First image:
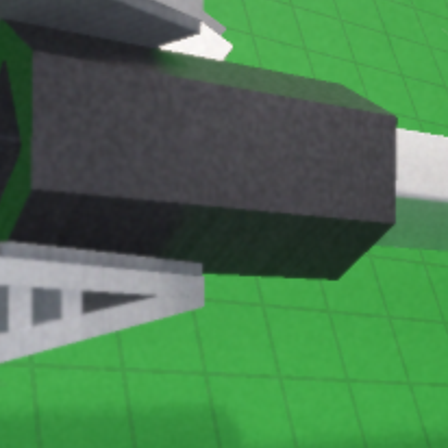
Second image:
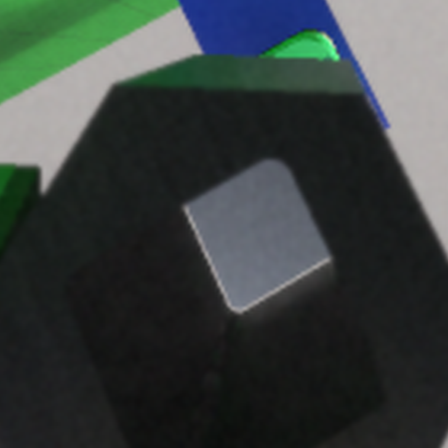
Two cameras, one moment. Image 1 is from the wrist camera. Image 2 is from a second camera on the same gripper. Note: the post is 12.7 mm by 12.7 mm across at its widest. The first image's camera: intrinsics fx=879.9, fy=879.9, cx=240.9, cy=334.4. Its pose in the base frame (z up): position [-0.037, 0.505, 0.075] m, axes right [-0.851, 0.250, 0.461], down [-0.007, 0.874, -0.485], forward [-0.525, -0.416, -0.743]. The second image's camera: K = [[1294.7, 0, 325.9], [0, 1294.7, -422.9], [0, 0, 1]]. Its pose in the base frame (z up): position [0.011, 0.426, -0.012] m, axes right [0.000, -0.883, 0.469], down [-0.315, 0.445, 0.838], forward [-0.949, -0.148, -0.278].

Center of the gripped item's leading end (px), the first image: (340,182)
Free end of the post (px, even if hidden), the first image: (341,182)
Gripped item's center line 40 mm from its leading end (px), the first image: (71,149)
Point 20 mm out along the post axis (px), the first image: (219,167)
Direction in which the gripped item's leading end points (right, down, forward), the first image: [0.85, 0.01, 0.52]
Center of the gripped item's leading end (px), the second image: (266,202)
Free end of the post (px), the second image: (266,202)
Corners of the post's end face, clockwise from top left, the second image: (169,169), (297,97), (365,235), (234,313)
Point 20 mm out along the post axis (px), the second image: (254,241)
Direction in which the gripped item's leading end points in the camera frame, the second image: [0.00, 0.32, 0.95]
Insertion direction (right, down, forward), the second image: [0.00, 0.32, 0.95]
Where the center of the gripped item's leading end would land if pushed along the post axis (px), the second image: (266,202)
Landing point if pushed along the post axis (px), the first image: (341,182)
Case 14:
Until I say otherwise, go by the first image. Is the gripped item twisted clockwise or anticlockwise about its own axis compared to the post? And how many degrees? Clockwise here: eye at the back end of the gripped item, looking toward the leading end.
0.0°
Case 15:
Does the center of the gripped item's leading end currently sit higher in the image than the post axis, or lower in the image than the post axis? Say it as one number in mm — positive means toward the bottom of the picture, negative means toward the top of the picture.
0.0
